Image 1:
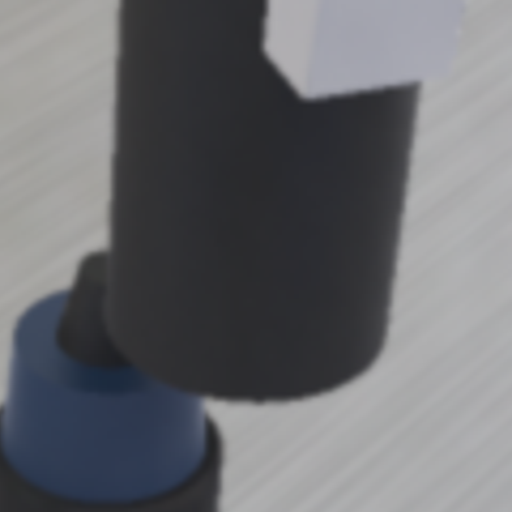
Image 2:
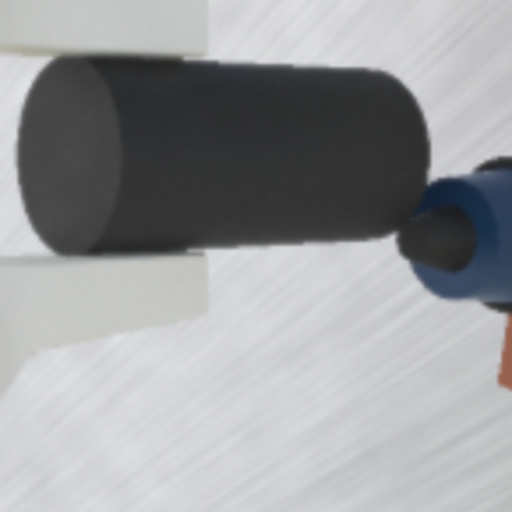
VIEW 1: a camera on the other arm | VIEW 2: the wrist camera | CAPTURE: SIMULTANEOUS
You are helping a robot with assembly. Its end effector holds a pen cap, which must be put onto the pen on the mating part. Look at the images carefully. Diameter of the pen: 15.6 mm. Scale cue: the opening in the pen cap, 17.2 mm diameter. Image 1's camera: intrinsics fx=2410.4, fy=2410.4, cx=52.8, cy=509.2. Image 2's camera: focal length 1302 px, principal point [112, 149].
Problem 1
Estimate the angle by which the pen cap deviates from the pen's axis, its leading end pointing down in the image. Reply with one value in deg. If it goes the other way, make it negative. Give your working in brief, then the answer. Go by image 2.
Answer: Leading end at [368, 154]
30 mm back along its center line: [156, 155]
If it were straight, that would be at [156, 155]
The difference has a component of 0.0 px up in the image
At about 9.78 px/mm, that's 0.0 / 9.78 = 0.0 mm
Its back end leans asin(0.0 / 30) = 0° that way
Answer: 0
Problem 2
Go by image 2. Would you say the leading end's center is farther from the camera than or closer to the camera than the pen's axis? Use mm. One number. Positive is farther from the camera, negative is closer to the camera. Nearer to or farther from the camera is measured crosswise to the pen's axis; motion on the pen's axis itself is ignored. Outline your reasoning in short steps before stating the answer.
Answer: Image 2: leading end at [368, 154], pen at [411, 240]
Image 1: leading end at [245, 322], pen at [110, 267]
Let g be the gap along the axis, d the offset away from image 2's camera, and s the offset downward in image 2
s ≈ -9.8 mm
In image 2 it looks 4.2 mm out along the axis: 0.69 g + 0.72 d + 0.03 s = 4.2
In image 1 it looks 9.6 mm across the axis (right is positive): 0.91 d - 0.41 s = 9.6
Solving: g = 0.1 mm, d = 6.1 mm
Answer: 6.1
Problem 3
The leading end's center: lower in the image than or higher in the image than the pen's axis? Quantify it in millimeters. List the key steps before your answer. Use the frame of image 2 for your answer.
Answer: Leading end at [368, 154], pen at [411, 240]
Gap along the axis ≈ 0.2 mm
Pushed straight on, it lands at [369, 154]
Its miss has a component of 87.1 px up in the image
Scale that way ≈ 8.88 px/mm
Offset = 87.1 / 8.88 = 9.8 mm
Answer: 9.8 mm higher
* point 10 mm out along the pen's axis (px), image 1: [116, 146]
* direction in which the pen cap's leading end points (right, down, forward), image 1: [-0.02, 0.77, 0.63]
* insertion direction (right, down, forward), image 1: [-0.02, 0.77, 0.63]
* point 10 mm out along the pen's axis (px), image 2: [345, 244]
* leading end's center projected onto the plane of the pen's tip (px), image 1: [245, 324]
